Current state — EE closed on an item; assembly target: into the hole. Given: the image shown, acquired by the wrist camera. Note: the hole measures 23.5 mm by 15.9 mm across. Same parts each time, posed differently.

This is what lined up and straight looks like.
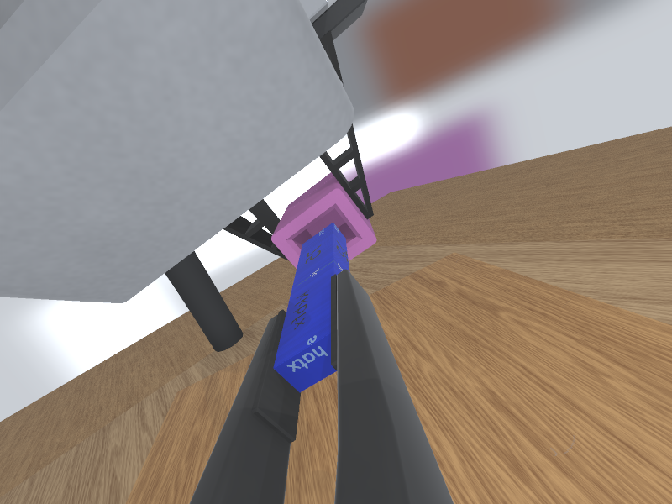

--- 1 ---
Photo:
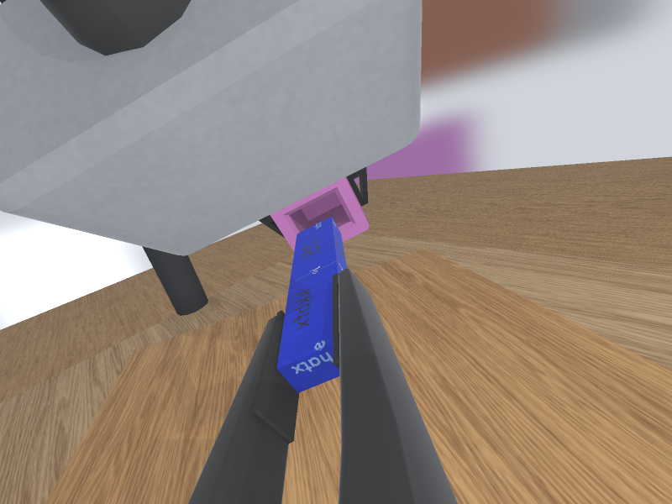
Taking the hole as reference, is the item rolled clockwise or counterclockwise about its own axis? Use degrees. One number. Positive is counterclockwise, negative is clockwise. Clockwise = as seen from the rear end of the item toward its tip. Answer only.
0
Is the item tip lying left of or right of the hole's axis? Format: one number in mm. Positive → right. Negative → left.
0
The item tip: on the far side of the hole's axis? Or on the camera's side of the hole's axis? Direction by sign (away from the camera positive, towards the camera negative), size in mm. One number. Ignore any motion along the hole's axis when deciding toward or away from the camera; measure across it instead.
2
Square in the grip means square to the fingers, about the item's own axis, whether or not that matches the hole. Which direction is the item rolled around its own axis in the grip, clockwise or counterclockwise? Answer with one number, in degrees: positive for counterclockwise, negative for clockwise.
-9
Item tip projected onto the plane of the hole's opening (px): [319, 224]

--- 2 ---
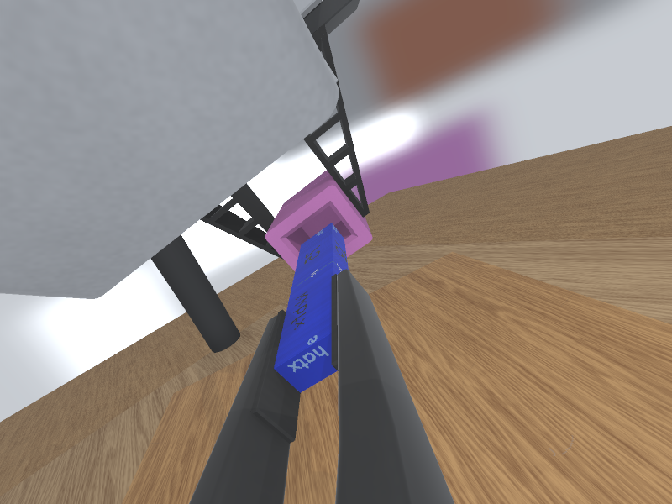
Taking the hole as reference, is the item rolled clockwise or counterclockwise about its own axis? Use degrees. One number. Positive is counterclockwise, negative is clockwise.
0
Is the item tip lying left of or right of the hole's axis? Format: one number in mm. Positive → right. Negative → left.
2
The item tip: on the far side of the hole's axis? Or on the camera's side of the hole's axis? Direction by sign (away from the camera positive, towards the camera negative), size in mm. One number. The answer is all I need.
2
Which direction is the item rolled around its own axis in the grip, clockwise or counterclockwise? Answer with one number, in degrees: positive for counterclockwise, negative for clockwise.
0
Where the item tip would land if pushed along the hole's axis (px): [322, 241]

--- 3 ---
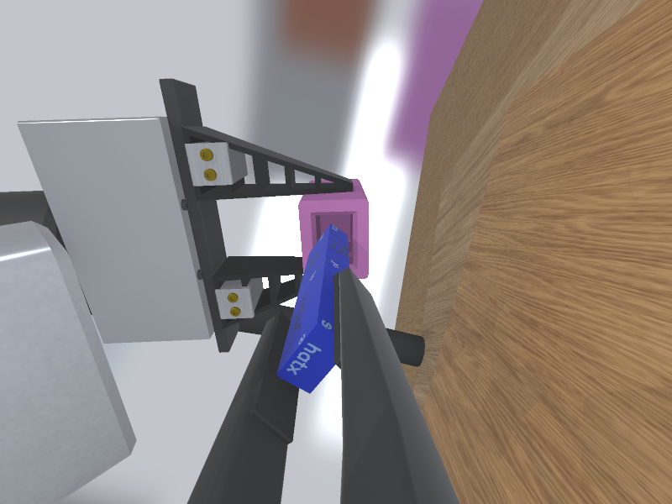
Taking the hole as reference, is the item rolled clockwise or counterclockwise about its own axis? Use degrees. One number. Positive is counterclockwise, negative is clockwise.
-36
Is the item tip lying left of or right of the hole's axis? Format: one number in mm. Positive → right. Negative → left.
-3
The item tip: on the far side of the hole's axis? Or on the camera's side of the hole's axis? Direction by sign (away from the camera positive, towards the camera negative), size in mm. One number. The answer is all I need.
0
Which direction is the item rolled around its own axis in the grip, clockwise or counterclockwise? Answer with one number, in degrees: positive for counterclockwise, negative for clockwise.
19
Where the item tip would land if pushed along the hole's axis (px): [328, 242]

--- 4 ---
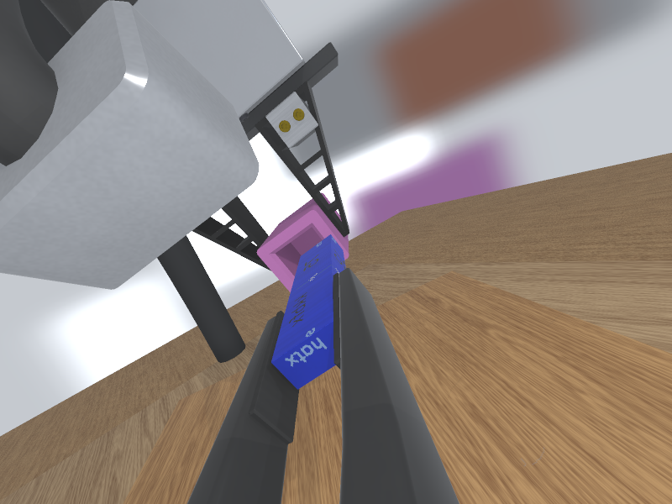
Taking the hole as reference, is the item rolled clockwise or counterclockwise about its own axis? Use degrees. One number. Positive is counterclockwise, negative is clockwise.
0
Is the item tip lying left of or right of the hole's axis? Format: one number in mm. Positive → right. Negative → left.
8
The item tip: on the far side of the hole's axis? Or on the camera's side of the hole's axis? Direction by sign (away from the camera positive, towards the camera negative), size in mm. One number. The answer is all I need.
-10
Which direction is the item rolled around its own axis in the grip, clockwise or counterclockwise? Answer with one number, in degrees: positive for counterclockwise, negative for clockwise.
0
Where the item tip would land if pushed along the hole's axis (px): [324, 241]
